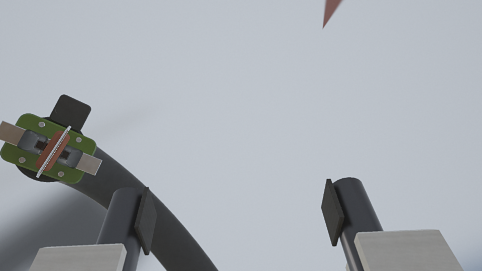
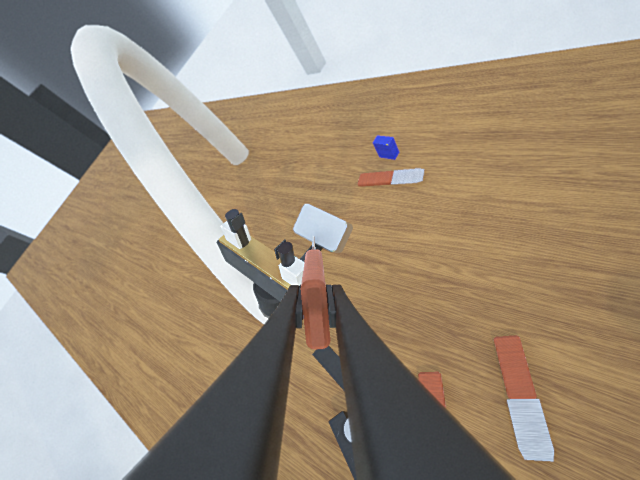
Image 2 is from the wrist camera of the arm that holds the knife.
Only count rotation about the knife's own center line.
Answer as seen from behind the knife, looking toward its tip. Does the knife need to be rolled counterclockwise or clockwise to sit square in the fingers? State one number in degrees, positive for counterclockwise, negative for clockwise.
-4.7
